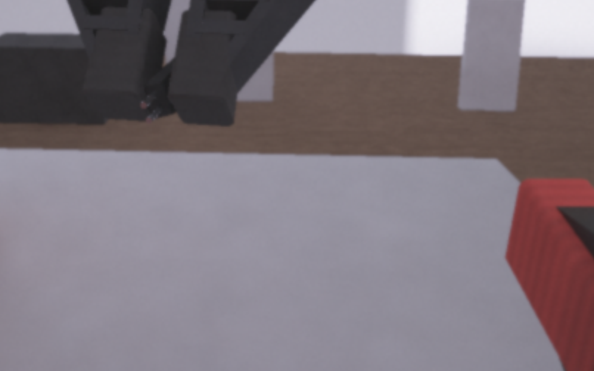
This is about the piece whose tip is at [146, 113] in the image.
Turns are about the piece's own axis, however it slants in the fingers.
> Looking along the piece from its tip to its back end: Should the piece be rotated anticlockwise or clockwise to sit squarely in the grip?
clockwise

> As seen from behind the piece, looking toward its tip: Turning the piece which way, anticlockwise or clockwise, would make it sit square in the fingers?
anticlockwise
